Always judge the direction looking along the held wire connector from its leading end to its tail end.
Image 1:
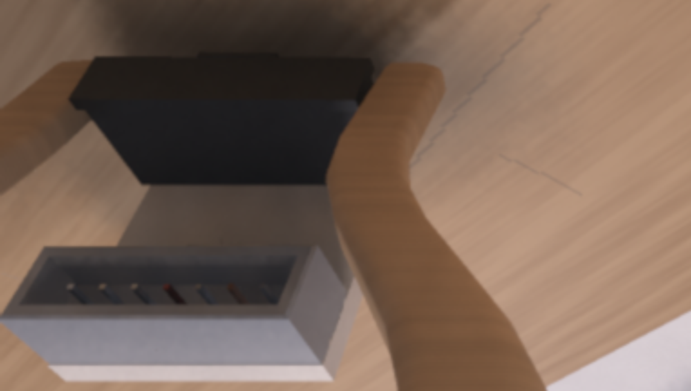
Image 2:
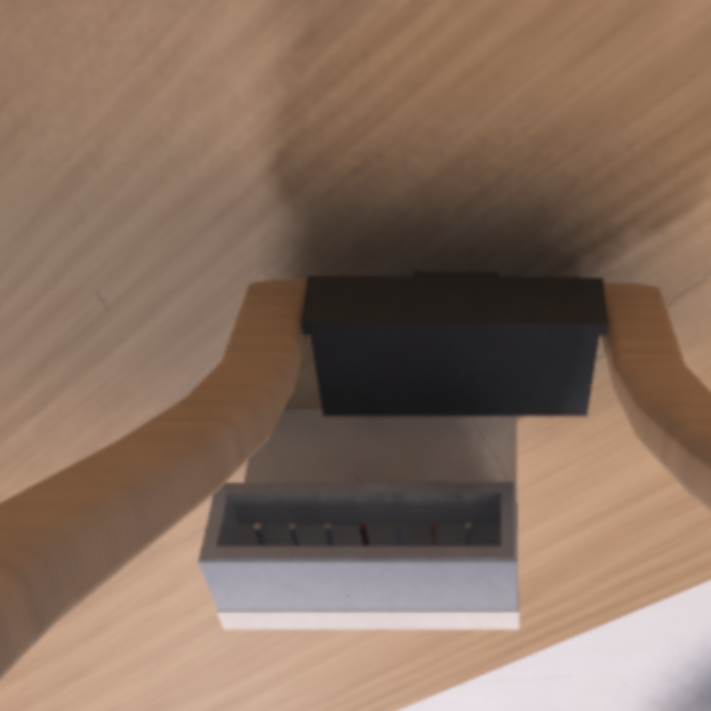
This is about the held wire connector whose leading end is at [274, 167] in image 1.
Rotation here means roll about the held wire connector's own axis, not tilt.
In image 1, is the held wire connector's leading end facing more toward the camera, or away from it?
away
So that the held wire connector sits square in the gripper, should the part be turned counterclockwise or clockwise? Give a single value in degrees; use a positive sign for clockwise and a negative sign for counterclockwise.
0
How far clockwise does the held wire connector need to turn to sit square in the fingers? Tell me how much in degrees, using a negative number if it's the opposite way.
0
